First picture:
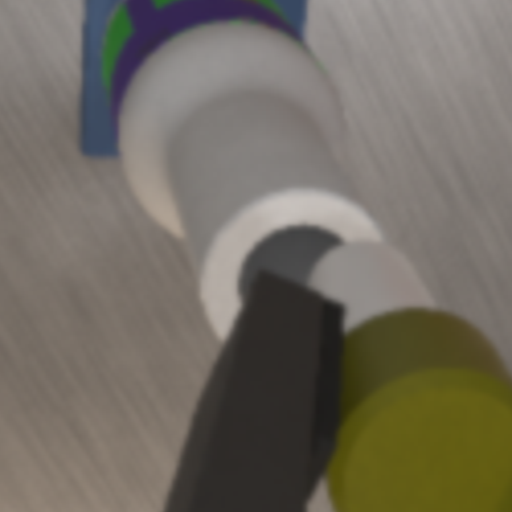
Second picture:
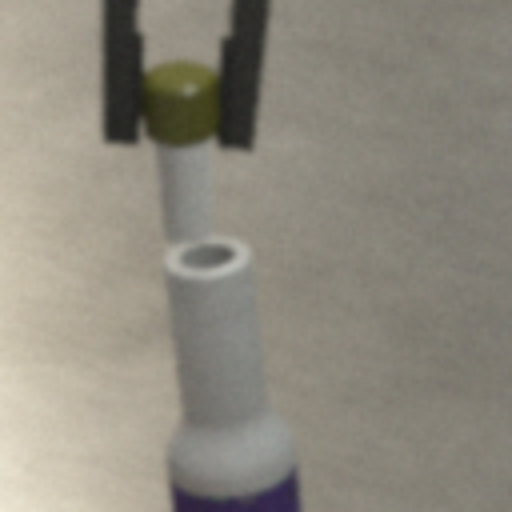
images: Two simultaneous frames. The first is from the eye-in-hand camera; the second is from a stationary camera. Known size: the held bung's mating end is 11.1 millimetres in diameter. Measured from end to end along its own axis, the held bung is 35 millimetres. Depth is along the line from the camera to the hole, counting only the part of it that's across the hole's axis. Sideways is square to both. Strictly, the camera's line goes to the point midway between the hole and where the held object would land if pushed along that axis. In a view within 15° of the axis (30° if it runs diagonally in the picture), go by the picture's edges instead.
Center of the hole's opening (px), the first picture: (299, 282)
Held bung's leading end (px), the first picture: (362, 292)
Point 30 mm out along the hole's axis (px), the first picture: (365, 428)
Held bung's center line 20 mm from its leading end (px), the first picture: (401, 384)
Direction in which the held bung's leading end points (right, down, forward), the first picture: [-0.17, -0.37, 0.91]
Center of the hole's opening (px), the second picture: (207, 256)
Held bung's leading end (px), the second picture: (187, 233)
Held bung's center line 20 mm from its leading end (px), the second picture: (182, 144)
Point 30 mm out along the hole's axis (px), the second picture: (191, 125)
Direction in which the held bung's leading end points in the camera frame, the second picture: [0.01, 0.88, 0.48]
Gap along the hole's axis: 7.4 mm
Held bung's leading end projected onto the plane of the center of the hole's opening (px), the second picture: (191, 265)
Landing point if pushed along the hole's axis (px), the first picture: (345, 262)
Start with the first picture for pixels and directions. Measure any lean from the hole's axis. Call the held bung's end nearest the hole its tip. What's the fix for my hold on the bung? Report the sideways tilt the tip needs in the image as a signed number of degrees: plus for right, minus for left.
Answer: -2.2°
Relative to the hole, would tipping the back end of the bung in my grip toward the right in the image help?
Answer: Yes
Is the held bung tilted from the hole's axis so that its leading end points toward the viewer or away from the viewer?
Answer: Away
